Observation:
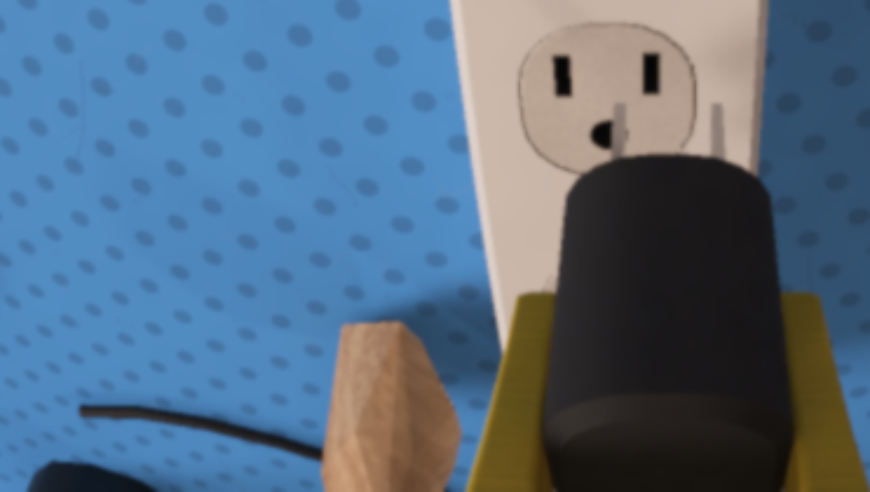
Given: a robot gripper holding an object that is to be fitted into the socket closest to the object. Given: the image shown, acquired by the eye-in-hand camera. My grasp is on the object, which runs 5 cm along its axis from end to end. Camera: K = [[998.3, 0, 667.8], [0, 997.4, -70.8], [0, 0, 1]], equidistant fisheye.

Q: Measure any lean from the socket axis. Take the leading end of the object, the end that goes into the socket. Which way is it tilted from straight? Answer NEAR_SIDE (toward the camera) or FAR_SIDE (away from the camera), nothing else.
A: NEAR_SIDE
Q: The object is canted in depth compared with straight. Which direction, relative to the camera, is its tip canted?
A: Toward the camera
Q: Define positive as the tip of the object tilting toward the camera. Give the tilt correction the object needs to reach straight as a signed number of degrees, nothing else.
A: -7
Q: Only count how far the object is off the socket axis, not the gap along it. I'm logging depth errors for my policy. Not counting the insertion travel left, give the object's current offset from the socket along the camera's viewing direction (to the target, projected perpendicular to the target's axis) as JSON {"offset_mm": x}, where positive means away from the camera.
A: {"offset_mm": -0.9}
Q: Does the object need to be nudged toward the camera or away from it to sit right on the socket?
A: Away from it
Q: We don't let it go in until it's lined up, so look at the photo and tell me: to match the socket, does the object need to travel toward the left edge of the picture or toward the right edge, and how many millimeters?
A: Toward the left edge, 8.3 mm
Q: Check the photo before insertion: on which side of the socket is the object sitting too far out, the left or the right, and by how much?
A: The right, 8.3 mm
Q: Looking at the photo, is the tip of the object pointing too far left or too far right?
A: It's pointing too far right.
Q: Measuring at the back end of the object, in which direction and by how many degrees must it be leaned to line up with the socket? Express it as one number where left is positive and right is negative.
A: -3°
